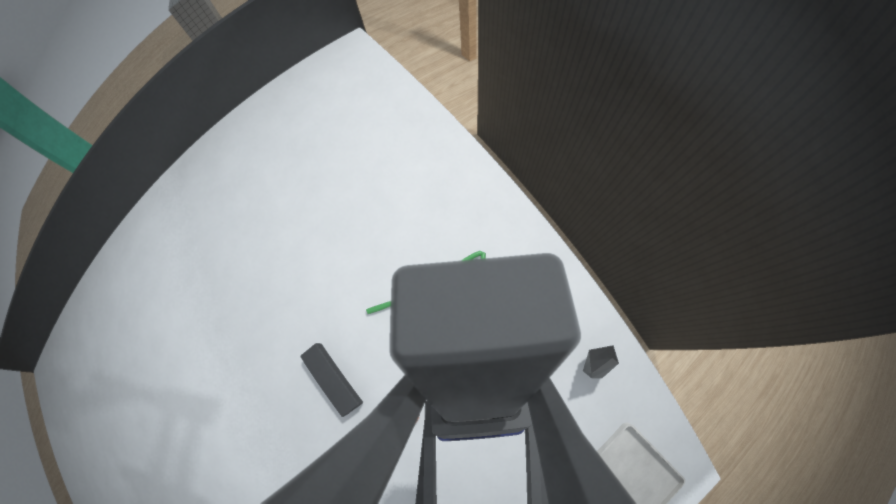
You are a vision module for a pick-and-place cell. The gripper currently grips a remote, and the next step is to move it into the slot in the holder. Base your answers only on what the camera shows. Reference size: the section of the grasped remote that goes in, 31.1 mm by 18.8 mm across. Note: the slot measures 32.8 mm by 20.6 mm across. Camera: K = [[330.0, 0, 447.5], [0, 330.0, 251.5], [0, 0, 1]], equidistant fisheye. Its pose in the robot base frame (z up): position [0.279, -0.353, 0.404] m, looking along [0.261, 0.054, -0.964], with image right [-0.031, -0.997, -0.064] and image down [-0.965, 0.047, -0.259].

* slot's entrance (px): (479,397)
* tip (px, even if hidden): (478,398)
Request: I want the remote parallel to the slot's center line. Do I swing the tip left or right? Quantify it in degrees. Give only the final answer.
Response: 0 degrees
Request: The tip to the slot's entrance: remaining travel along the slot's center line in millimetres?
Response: Unclear when looking along the axis: roughly 0 to 13 mm. A side view would settle it.
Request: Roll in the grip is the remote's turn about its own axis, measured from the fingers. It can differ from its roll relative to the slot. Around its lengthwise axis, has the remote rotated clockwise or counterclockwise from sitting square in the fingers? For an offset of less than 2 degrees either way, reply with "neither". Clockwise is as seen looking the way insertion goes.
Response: counterclockwise
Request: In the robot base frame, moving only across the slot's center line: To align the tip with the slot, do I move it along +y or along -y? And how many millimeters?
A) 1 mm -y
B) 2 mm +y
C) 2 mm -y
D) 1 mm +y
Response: A
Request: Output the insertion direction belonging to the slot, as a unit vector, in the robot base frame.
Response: [-0.34, 0.00, -0.94]
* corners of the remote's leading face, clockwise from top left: (444,383), (509,377), (513,412), (446,418)
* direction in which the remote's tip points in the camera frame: [0.08, 0.57, 0.82]
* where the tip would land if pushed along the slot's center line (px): (478,402)
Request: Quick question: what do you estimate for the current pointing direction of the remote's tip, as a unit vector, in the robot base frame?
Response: [-0.34, -0.01, -0.94]
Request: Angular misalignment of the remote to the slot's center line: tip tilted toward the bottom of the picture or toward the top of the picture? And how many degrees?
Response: 0 degrees
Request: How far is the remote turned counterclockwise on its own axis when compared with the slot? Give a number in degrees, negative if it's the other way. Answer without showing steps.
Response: 0
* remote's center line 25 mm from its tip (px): (479,387)
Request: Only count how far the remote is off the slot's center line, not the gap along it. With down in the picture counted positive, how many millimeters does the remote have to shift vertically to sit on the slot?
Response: -2 mm
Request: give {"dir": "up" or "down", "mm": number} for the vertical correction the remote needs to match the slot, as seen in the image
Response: {"dir": "up", "mm": 2}
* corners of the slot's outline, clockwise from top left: (443,379), (512,373), (518,415), (445,422)
